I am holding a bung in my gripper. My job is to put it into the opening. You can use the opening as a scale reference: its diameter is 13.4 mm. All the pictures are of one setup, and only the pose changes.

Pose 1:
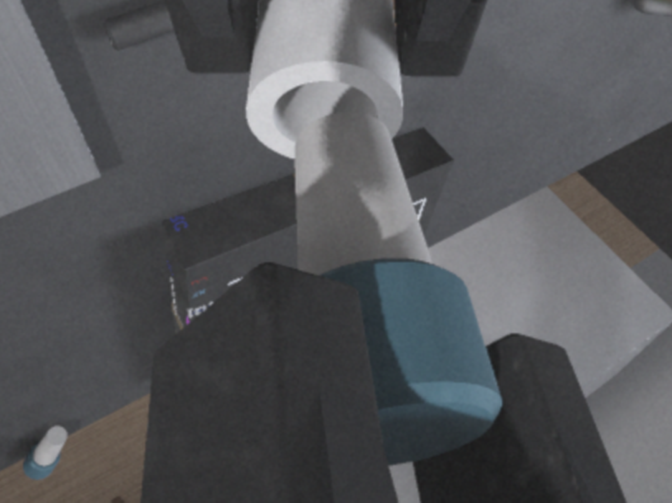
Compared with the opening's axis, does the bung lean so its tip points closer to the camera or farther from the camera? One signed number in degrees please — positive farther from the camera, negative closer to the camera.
4

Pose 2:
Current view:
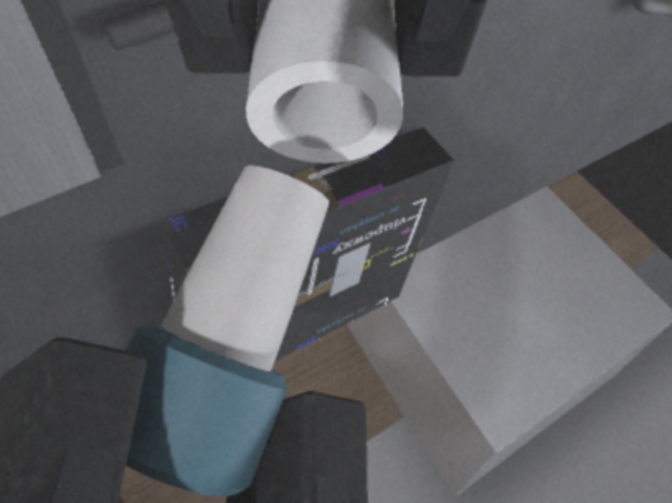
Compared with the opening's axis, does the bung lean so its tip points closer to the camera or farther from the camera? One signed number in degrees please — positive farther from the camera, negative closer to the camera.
-19

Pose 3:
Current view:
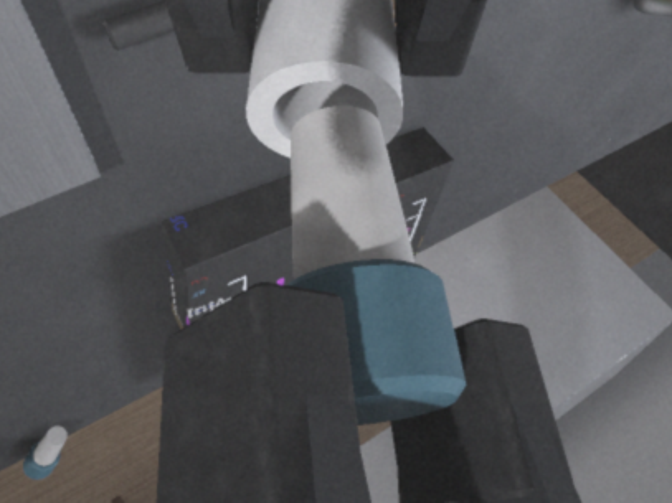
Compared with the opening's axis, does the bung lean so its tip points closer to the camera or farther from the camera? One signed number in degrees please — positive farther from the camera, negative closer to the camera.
-4

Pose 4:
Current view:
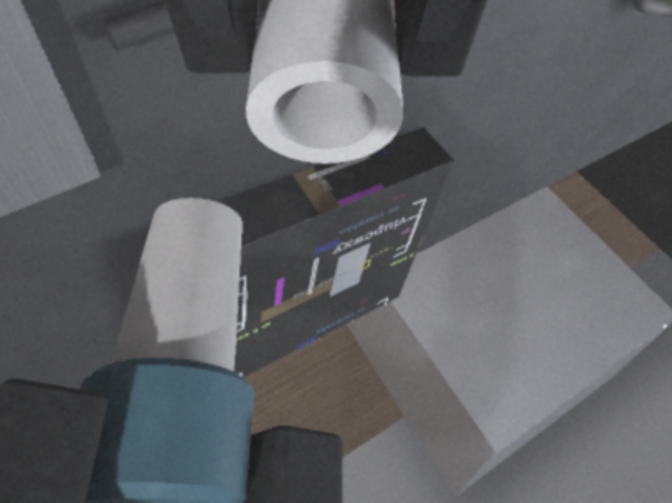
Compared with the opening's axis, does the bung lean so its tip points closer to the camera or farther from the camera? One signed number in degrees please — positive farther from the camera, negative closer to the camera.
0

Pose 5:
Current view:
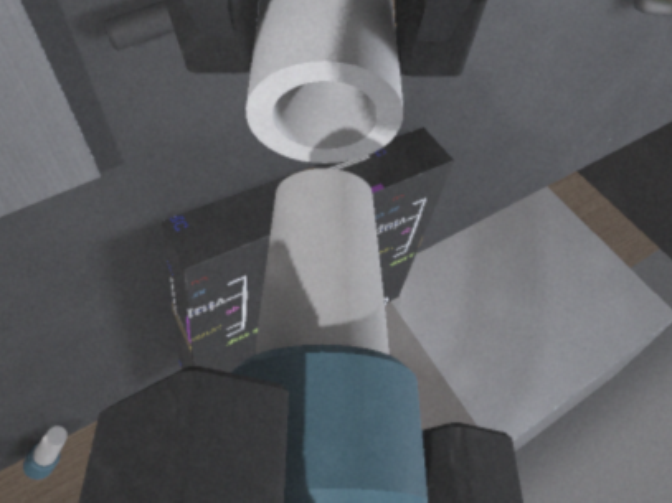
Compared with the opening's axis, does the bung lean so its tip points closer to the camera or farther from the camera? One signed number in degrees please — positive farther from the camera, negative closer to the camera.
0

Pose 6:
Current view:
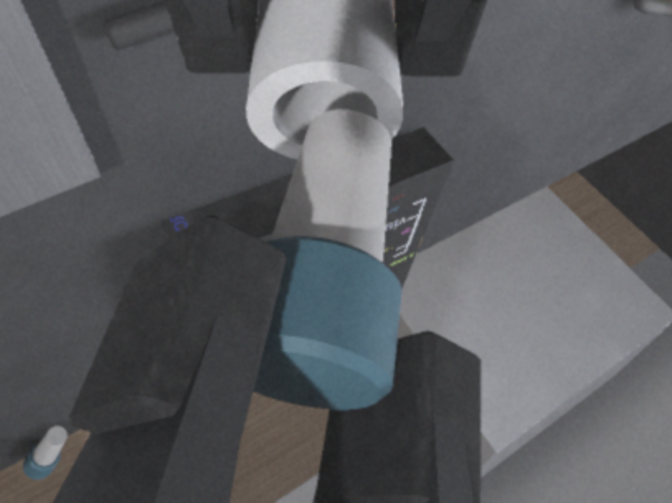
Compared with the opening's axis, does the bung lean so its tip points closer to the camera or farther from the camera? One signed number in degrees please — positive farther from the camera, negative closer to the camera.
2
